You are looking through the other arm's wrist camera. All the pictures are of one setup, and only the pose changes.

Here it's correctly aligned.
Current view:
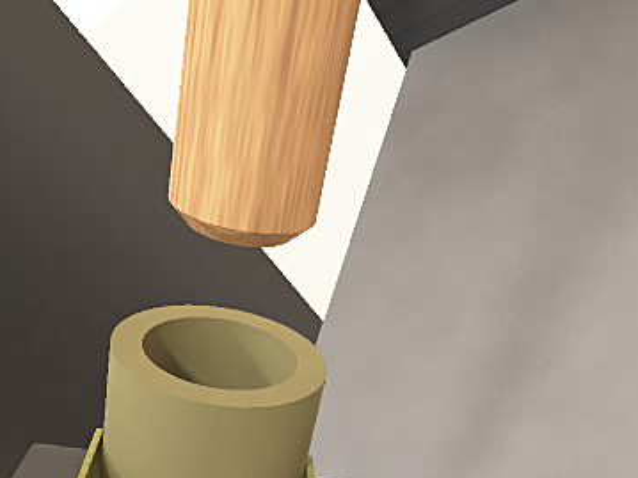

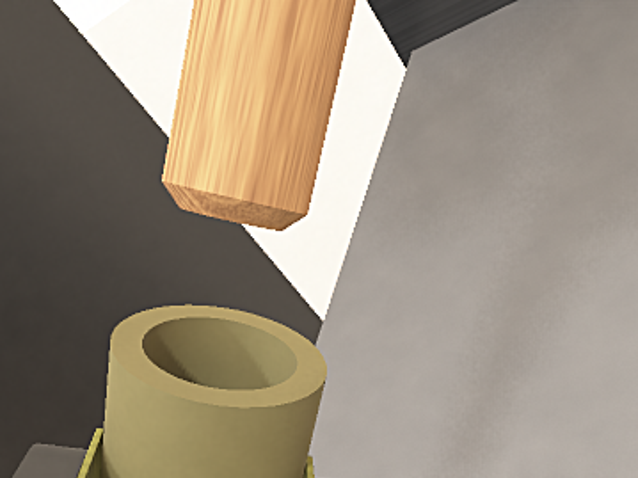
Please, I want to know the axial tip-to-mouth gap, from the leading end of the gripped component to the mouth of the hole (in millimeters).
11.9

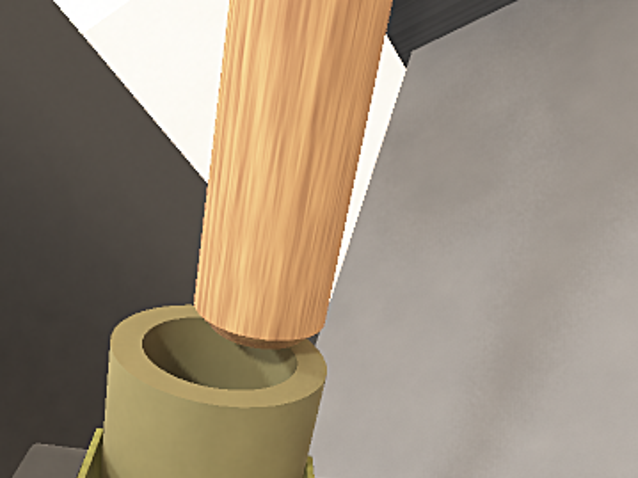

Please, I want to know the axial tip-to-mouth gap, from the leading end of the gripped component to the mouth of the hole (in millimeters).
1.3

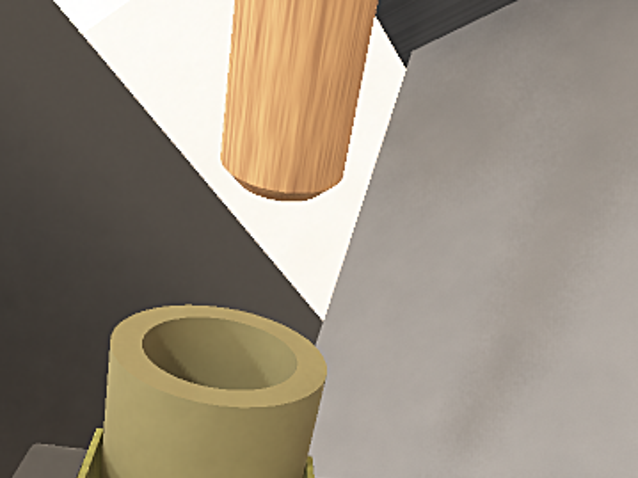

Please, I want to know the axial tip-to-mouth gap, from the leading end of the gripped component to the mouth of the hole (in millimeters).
11.7
